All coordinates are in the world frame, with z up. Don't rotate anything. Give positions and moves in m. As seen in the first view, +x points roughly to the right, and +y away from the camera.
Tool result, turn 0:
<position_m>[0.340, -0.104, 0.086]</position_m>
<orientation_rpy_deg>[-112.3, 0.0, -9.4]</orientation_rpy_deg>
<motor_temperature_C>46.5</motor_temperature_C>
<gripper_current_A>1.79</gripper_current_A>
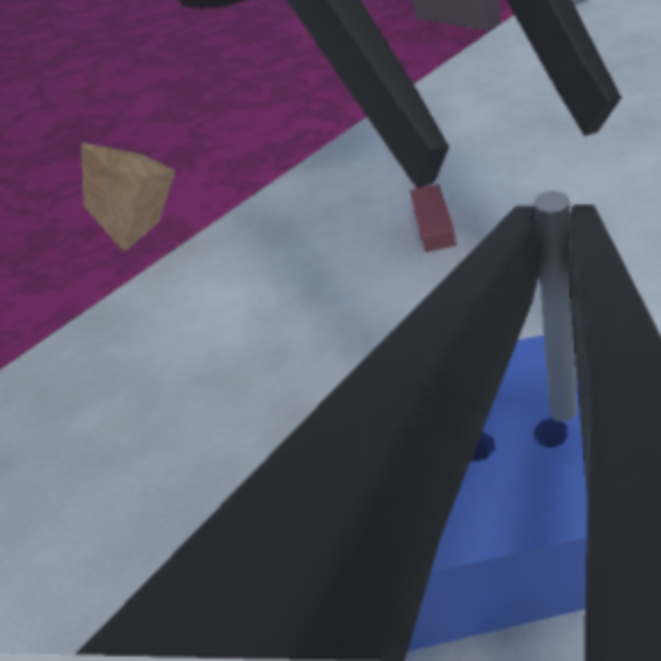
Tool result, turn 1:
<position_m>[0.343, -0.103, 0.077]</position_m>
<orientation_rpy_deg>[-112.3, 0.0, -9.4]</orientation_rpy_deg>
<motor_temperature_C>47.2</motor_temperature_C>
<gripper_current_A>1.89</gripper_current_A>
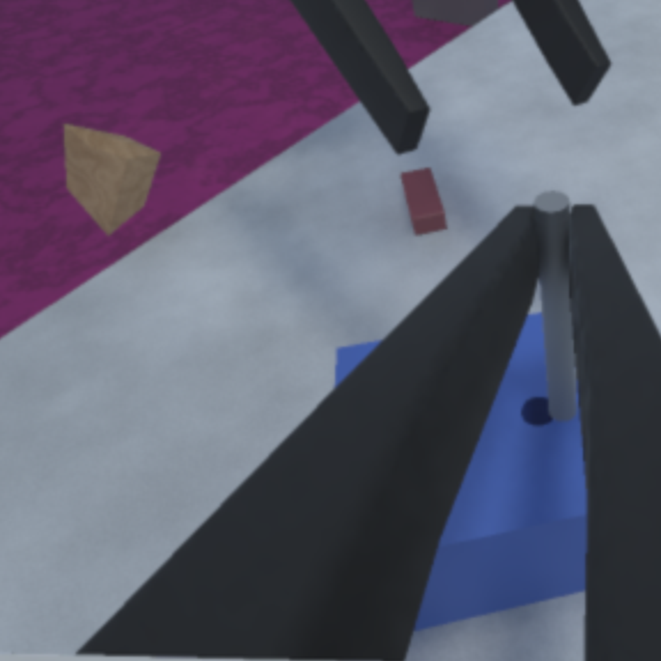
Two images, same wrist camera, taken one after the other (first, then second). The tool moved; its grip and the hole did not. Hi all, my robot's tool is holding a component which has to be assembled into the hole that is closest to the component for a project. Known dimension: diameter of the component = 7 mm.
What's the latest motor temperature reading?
47.2 C
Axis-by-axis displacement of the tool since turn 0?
[0.003, 0.001, -0.009]
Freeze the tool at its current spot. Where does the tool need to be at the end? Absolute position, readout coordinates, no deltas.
[0.343, -0.103, 0.077]
